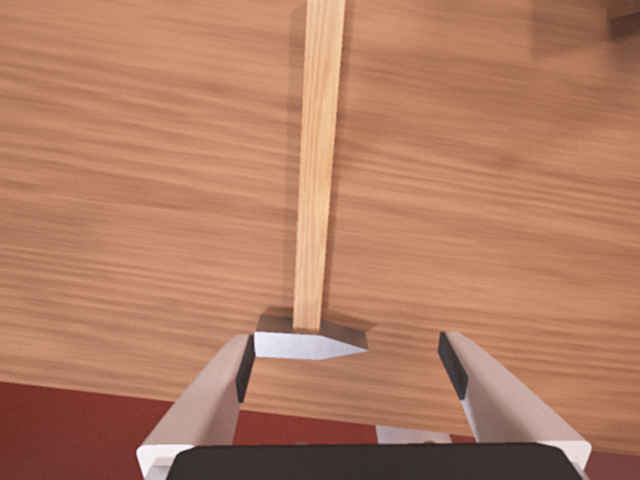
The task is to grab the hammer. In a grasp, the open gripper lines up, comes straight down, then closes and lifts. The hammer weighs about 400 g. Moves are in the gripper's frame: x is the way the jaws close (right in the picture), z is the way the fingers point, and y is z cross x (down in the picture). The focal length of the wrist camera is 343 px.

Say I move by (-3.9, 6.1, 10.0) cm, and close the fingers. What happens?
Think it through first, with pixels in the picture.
Open fingertips: (236, 325) and (343, 324)
Their height above the table: 1.9 cm
Way in: clear.
The fingers overlap it by 0.5 cm from their tips.
They meet a corner or a slope.
That's too steep for friction to hold.
Answer: It slips out as the fingers close.

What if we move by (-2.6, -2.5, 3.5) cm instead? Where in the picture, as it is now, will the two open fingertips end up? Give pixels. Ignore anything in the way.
(215, 266) and (375, 264)

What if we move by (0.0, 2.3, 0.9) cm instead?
(262, 367) and (428, 365)
